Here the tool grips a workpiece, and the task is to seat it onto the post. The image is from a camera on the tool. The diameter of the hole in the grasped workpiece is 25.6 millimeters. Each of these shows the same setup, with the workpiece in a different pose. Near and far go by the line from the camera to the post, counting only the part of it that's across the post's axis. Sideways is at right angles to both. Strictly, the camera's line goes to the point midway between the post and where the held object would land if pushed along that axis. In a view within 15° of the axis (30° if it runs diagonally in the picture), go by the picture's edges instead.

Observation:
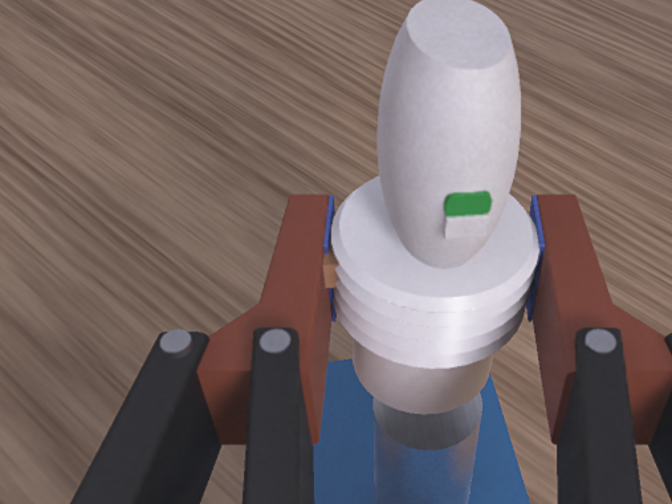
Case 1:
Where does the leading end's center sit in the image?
(421, 356)
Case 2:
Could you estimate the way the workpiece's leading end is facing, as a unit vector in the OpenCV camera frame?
[-0.06, 0.70, 0.71]
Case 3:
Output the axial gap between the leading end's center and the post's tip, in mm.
15.9 mm

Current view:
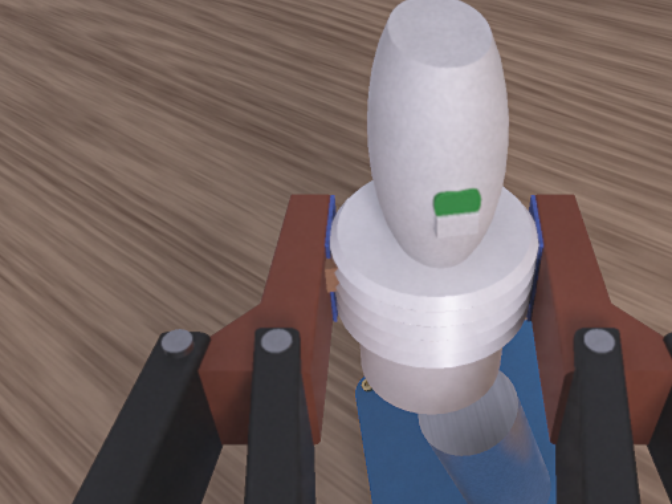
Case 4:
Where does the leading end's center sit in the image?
(430, 356)
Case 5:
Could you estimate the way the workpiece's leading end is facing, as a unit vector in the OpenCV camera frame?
[0.00, 0.70, 0.71]
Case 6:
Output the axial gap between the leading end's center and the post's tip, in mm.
28.6 mm

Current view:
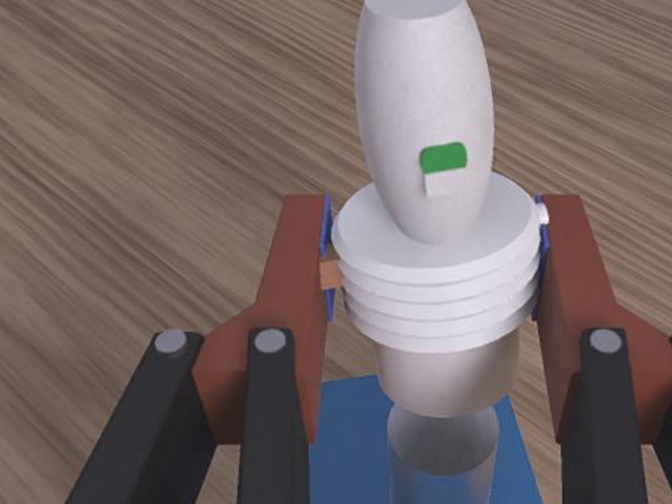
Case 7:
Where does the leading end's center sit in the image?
(448, 365)
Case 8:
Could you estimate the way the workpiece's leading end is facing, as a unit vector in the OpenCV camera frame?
[0.10, 0.81, 0.58]
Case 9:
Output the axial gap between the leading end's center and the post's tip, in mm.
18.8 mm

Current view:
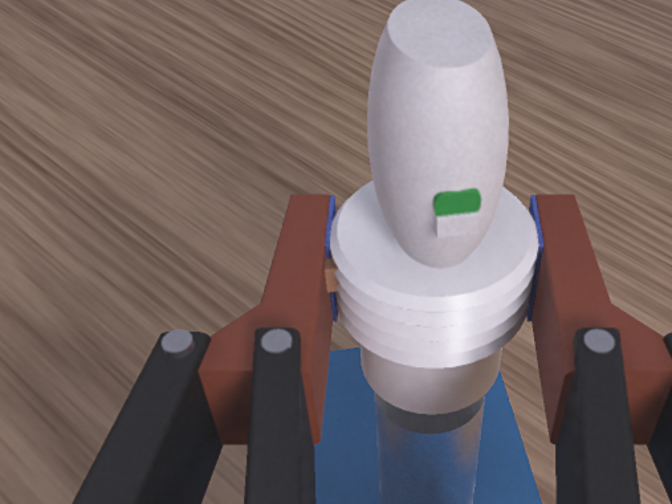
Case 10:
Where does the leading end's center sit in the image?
(430, 356)
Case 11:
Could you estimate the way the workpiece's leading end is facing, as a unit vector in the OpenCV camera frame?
[0.00, 0.70, 0.71]
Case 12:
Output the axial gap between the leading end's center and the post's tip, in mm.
10.4 mm

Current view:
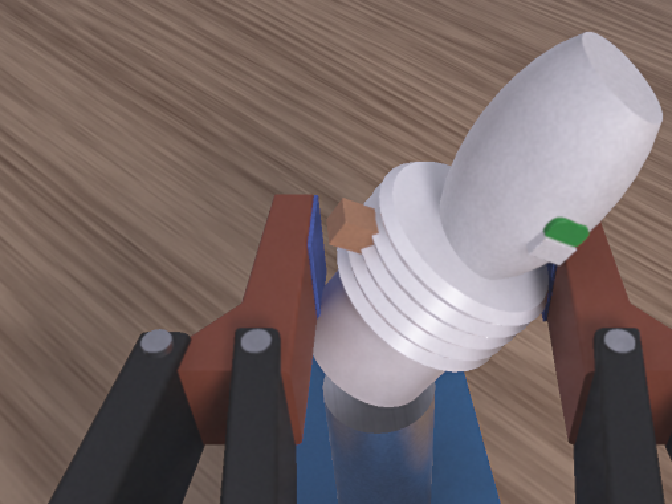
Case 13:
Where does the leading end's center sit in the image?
(368, 345)
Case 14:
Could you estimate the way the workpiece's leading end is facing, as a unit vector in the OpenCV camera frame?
[-0.54, 0.60, 0.59]
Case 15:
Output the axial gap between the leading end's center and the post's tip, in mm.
13.9 mm

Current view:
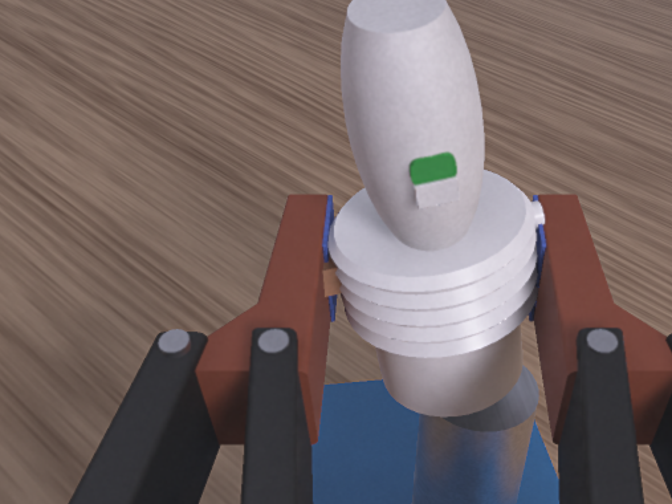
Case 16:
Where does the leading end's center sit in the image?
(451, 363)
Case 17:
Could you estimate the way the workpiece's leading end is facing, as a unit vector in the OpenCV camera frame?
[0.14, 0.78, 0.61]
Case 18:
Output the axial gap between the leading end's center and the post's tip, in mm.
5.7 mm
